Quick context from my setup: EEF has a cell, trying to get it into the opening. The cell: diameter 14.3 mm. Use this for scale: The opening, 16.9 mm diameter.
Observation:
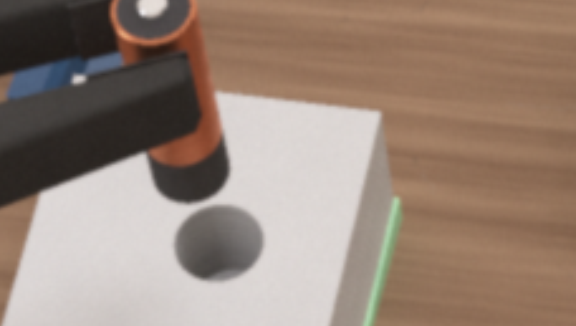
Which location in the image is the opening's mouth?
[218, 242]
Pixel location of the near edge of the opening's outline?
[227, 280]
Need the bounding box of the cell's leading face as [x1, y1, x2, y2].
[151, 138, 230, 205]
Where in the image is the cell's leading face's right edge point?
[230, 162]
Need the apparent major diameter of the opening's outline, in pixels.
91 px
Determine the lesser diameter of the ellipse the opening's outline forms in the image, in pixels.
76 px
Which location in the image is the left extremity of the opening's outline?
[174, 253]
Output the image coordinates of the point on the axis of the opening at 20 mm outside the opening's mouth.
[205, 183]
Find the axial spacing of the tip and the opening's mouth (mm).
24.9 mm
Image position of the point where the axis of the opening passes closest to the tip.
[201, 168]
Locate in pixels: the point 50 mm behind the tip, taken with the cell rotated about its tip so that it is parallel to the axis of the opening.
[153, 7]
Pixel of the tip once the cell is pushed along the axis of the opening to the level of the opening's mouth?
[208, 245]
